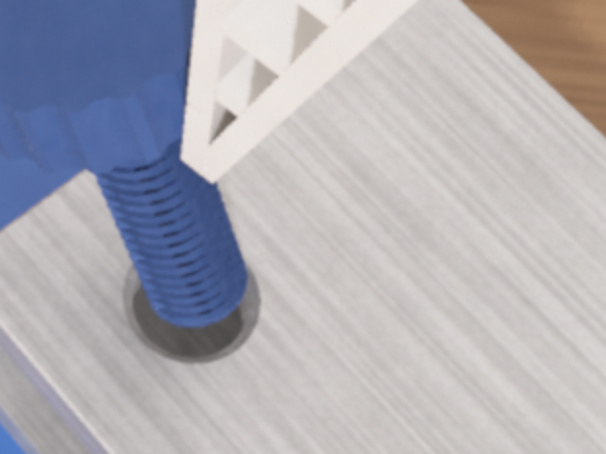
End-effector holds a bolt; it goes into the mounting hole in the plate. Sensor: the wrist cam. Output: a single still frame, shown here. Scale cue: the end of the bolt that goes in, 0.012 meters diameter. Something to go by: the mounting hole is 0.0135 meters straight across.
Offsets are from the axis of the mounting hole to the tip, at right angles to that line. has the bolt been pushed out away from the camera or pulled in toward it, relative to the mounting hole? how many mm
pushed out away from the camera, 0.8 mm

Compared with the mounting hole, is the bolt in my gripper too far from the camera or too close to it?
It's too far from the camera.

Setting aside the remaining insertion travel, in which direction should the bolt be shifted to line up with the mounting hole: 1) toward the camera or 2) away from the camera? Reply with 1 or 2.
1

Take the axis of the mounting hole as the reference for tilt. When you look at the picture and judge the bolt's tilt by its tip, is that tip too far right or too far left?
The tip is too far right.

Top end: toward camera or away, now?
away

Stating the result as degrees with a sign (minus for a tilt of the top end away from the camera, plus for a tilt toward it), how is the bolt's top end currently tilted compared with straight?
-6.2°

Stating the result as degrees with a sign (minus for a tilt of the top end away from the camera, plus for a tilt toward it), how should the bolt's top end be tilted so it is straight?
+6.2°
